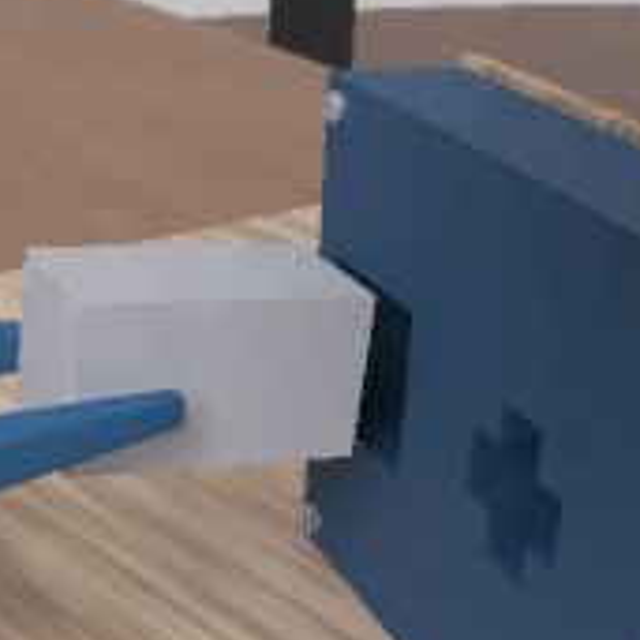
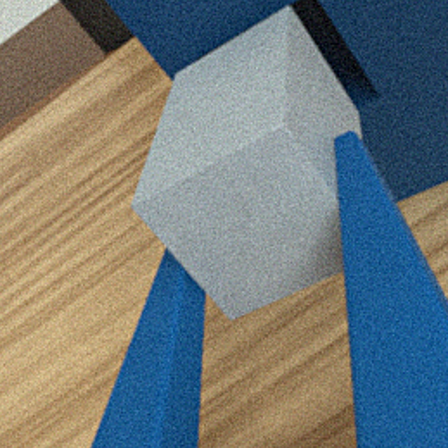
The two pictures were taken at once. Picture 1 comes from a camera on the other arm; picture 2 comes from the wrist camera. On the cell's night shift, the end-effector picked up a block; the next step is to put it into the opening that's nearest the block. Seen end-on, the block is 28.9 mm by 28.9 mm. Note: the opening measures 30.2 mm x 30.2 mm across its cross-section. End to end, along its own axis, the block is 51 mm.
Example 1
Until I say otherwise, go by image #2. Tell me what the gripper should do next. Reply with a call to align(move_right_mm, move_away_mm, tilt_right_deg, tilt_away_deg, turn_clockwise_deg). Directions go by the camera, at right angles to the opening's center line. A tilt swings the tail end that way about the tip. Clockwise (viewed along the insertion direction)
align(4.5, 0.0, 0, 6, 0)
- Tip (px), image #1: (325, 346)
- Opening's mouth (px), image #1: (366, 364)
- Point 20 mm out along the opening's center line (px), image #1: (260, 376)
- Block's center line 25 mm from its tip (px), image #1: (193, 352)
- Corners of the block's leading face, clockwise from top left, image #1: (300, 242), (376, 296), (351, 456), (280, 390)
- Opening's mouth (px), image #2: (288, 78)
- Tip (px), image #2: (267, 93)
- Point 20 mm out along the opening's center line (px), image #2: (287, 129)
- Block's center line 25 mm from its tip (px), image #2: (262, 150)
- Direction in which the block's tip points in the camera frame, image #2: [0.08, -0.56, 0.82]
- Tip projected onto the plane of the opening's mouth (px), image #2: (268, 77)
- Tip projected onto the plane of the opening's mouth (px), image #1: (358, 342)
